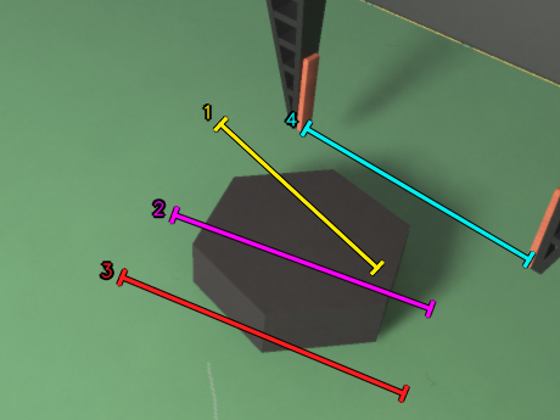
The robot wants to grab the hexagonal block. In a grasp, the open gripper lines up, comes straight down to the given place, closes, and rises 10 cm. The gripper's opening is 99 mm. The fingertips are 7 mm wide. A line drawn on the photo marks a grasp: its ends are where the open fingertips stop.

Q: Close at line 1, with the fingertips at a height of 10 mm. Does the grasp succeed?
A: No.
